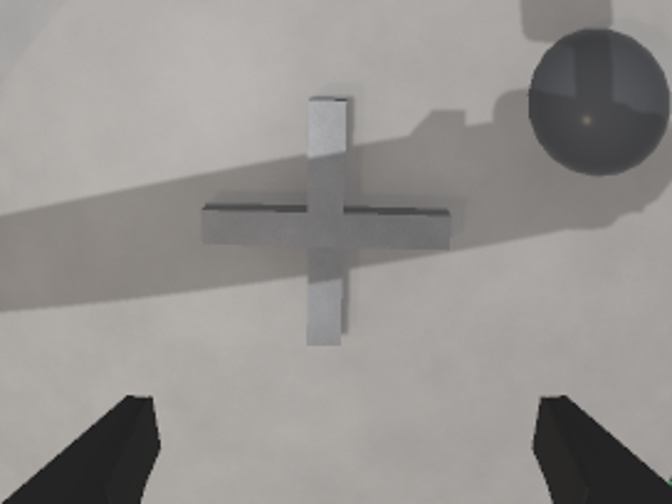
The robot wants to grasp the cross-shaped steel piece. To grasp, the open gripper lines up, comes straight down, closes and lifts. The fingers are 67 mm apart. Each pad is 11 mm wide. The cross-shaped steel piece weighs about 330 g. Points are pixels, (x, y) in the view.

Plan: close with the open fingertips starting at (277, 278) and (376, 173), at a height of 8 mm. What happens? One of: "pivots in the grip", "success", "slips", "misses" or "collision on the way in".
success
